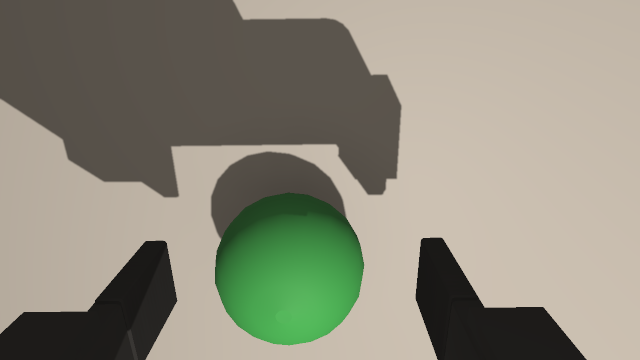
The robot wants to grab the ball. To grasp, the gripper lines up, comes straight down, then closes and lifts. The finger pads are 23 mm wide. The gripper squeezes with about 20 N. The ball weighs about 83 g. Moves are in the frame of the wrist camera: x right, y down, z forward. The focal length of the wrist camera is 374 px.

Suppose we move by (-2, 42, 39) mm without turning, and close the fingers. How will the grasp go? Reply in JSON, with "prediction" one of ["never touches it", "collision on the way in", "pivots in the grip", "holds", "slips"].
{"prediction": "slips"}

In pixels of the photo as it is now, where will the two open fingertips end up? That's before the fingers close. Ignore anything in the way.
(201, 341) and (391, 340)
